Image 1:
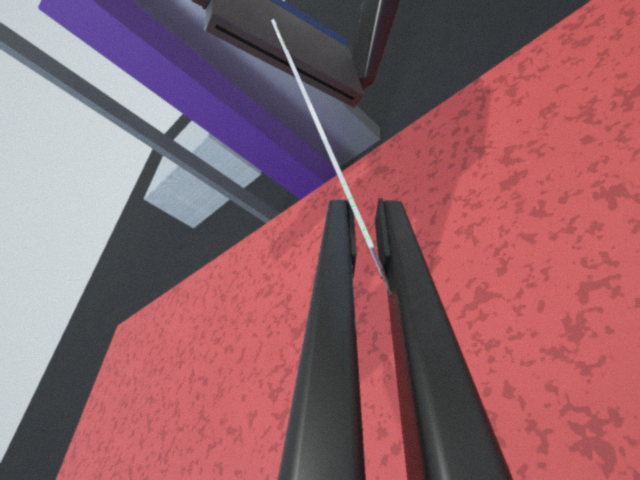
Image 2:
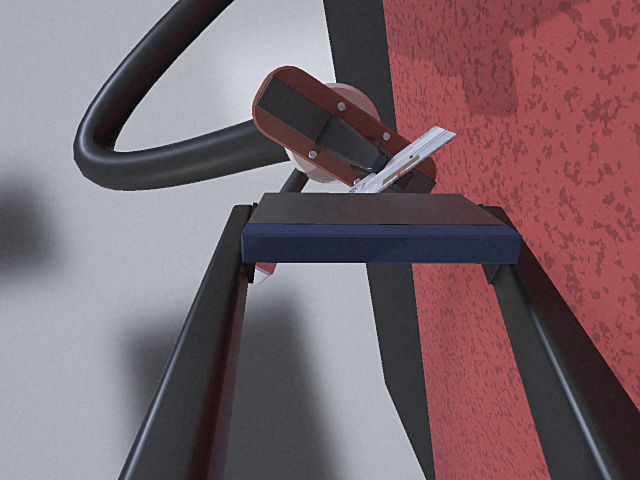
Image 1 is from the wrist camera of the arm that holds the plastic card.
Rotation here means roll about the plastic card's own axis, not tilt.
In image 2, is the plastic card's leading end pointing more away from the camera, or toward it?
Toward

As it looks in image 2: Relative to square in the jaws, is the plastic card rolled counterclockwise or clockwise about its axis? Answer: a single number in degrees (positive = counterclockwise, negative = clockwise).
-19

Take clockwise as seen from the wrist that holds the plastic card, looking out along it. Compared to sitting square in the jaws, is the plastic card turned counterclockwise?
Yes
